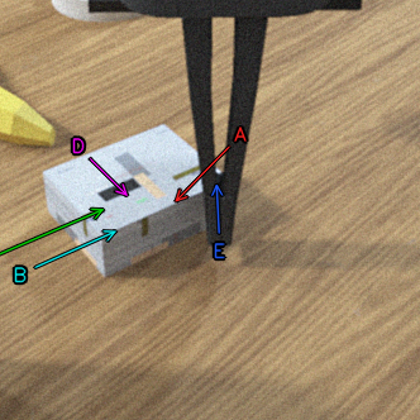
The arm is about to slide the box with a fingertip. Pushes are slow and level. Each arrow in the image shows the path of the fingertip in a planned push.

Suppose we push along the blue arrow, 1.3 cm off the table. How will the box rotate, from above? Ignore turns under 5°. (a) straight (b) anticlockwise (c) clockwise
b
